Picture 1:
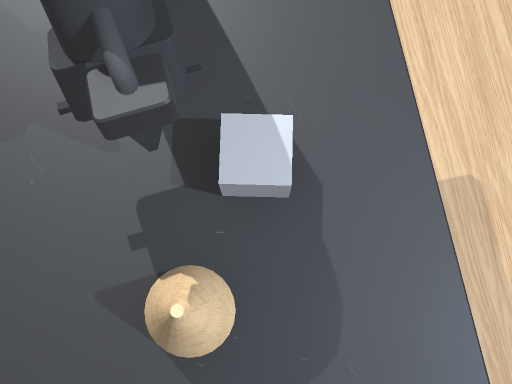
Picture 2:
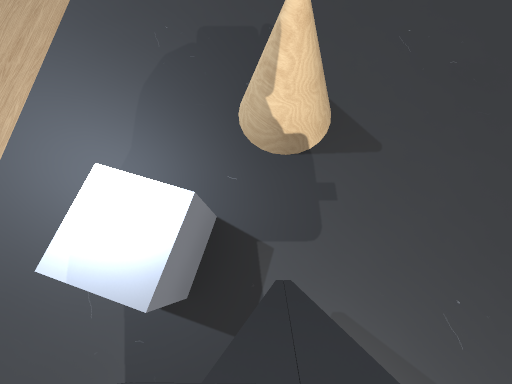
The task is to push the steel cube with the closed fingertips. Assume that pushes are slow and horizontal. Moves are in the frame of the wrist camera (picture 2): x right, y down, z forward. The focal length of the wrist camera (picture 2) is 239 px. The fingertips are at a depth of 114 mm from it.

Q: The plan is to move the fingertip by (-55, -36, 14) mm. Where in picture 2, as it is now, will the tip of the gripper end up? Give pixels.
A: (176, 207)

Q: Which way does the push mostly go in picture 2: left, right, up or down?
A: left

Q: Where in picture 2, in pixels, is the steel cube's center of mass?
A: (146, 237)

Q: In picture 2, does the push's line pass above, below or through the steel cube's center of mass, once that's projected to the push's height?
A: Above it

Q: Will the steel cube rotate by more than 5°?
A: Yes

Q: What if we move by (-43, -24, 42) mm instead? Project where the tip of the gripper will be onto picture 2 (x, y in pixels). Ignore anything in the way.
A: (210, 223)

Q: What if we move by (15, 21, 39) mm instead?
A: (299, 294)

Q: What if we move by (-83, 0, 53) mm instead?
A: (156, 255)
